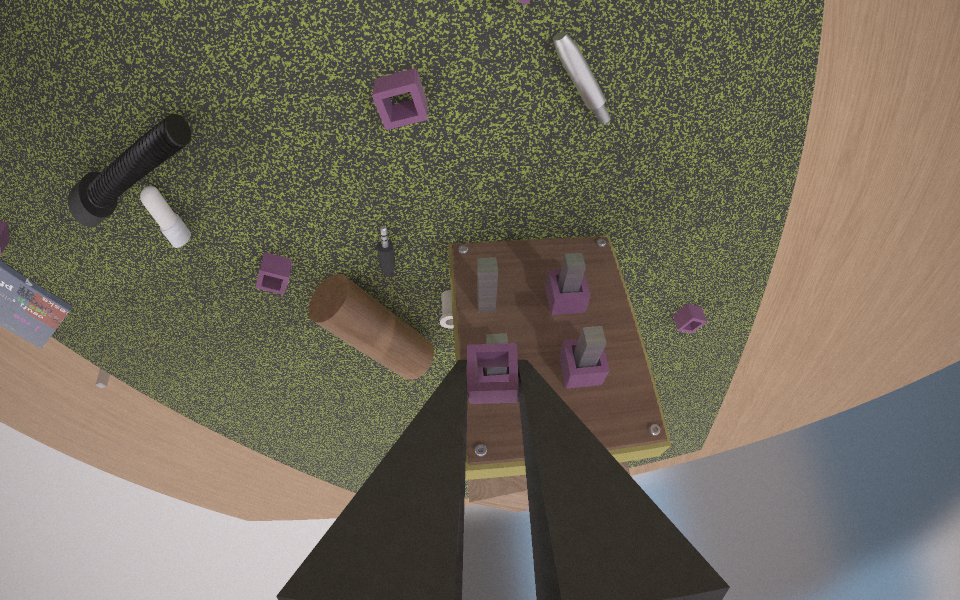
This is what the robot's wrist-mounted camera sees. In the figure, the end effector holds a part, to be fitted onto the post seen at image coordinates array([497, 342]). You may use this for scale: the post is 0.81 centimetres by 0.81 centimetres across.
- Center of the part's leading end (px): (493, 381)
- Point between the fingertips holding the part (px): (492, 365)
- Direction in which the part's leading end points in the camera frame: [0.07, 0.52, 0.85]
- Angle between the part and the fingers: 54°
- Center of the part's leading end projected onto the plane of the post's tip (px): (493, 382)
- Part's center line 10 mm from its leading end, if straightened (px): (494, 368)
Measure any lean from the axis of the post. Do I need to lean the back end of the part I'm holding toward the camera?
No.
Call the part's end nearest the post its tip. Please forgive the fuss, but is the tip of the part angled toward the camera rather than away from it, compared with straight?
No
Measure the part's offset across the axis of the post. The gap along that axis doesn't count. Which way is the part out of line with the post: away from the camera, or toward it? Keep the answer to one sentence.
It is out of line toward the camera.
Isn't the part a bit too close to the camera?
Yes
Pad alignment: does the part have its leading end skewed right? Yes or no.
Yes
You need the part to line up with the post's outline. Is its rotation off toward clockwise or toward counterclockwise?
It's off toward clockwise.
